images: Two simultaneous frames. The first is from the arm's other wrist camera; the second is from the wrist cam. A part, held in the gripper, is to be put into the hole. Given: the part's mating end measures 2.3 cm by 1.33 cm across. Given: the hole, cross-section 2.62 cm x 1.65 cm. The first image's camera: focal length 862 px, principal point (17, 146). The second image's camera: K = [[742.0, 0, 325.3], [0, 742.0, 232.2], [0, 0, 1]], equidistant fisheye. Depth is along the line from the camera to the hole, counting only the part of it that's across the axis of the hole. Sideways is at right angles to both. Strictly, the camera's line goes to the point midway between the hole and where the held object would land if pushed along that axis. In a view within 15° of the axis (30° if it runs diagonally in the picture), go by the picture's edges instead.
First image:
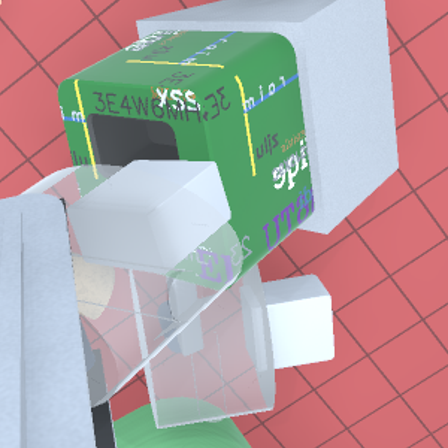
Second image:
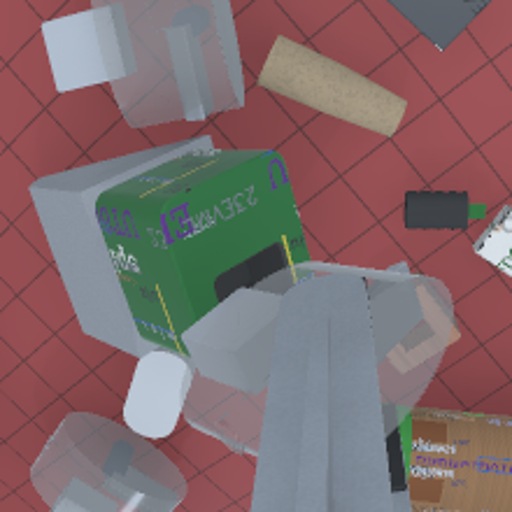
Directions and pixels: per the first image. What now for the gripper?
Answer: Turn the part 7.1° clockwise, as seen from its tail end. Move the part 13.1 mm toward the top of the picture and 19.3 mm away from the viewer. Then slide it straight in.

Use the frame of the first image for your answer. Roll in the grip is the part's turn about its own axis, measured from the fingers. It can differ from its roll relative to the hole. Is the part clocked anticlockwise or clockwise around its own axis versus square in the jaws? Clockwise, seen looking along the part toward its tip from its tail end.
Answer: Anticlockwise
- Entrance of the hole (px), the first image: (133, 151)
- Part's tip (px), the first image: (182, 186)
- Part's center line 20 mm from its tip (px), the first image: (125, 231)
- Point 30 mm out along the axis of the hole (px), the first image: (50, 205)
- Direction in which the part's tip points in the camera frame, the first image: [0.70, -0.43, 0.57]
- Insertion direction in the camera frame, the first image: [0.71, -0.40, 0.58]
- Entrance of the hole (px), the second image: (256, 286)
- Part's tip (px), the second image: (219, 330)
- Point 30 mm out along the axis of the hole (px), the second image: (327, 302)
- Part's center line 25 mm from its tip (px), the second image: (280, 347)
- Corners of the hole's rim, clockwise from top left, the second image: (214, 281), (280, 242), (293, 290), (230, 331)
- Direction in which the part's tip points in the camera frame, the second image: [-0.70, -0.06, 0.72]
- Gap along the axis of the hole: 11.5 mm
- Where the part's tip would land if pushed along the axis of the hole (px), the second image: (195, 322)
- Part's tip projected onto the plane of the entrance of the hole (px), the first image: (212, 164)
